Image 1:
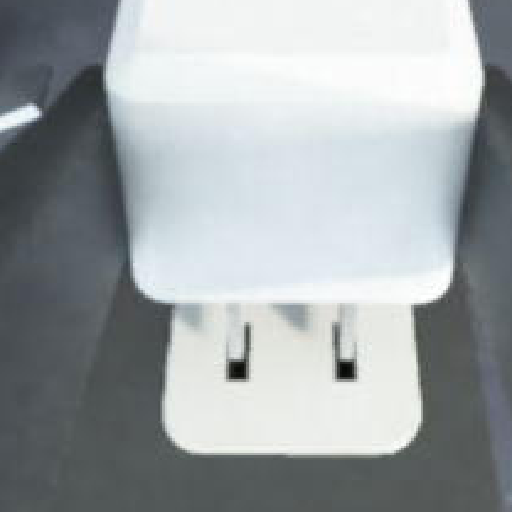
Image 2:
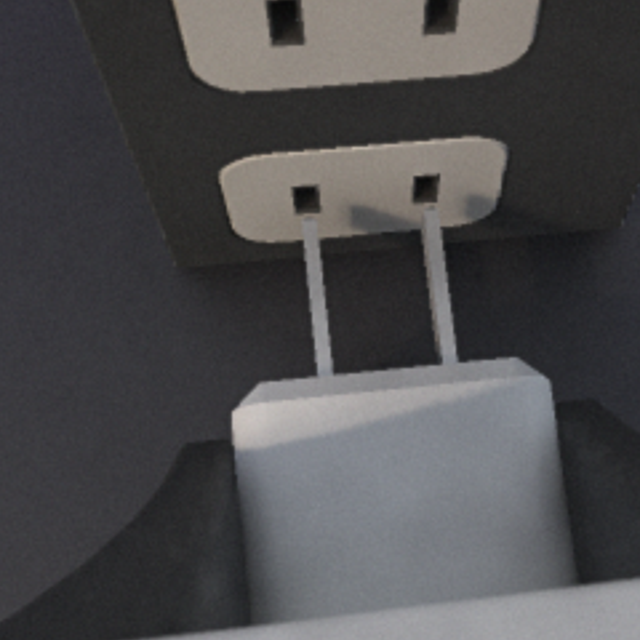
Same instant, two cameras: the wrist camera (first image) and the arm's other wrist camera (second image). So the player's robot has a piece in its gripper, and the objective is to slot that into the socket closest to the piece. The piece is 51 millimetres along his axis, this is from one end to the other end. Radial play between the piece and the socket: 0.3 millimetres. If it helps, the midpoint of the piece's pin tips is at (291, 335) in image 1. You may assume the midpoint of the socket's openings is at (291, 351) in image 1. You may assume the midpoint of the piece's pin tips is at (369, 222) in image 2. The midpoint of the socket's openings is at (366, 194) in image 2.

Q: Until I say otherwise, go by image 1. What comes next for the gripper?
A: It's lined up and straight, so push it straight in.
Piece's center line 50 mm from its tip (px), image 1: (293, 15)
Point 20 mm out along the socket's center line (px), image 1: (291, 247)
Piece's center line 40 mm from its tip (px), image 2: (413, 595)
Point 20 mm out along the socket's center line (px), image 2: (387, 374)
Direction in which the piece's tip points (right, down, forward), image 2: [-0.13, -0.97, 0.21]
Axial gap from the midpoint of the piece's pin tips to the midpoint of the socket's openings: 3 mm
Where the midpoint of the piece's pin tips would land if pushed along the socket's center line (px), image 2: (366, 194)
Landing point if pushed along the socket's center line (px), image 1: (291, 350)

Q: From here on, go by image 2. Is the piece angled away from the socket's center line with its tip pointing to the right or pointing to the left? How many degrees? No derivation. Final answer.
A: 0 degrees
